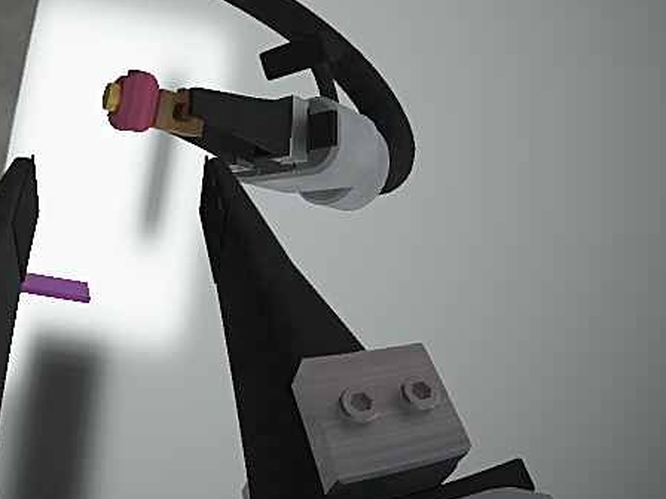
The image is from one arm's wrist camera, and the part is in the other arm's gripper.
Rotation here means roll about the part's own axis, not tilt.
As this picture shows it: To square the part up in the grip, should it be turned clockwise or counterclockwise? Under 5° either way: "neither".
counterclockwise
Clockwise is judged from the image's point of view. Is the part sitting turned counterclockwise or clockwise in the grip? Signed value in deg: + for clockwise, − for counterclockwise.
12
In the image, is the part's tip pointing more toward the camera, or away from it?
toward
